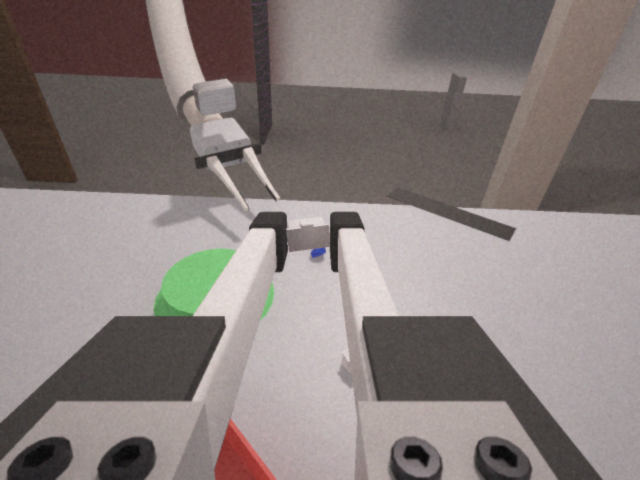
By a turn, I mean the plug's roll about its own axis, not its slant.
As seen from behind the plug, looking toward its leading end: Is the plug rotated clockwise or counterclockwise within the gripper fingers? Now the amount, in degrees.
5 degrees counterclockwise

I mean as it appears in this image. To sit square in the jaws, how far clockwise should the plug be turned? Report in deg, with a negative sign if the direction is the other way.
5

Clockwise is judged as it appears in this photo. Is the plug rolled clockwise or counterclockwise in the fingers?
Counterclockwise
